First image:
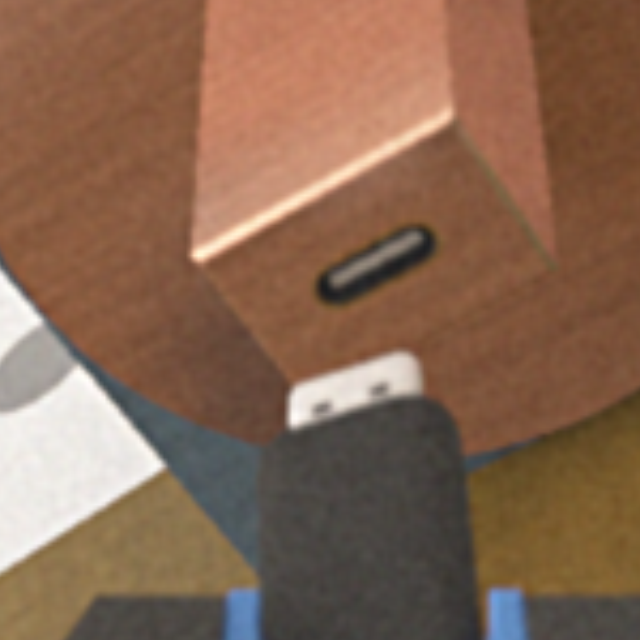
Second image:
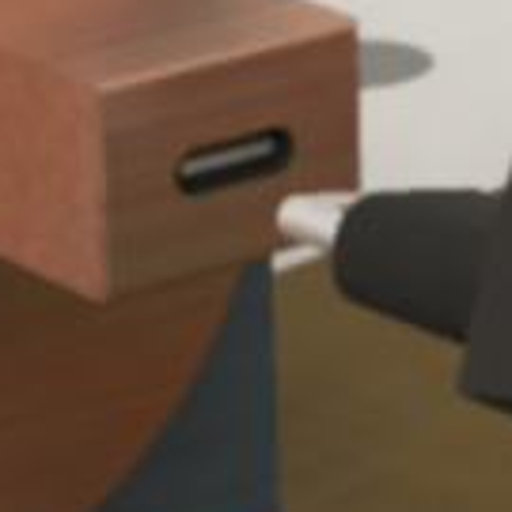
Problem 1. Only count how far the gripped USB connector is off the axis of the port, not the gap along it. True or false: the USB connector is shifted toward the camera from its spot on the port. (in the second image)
True
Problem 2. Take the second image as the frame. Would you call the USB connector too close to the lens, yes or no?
Yes
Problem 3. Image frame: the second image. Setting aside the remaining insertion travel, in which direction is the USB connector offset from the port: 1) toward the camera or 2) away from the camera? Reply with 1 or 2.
1
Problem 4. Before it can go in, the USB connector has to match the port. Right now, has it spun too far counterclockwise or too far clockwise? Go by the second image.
clockwise
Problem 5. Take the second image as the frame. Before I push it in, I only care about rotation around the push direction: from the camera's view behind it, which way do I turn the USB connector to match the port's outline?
Counterclockwise
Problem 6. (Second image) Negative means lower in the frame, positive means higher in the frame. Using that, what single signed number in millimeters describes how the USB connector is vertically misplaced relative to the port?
-0.7 mm
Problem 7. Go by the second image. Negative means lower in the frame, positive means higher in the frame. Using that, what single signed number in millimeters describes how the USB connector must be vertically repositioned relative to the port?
+0.7 mm
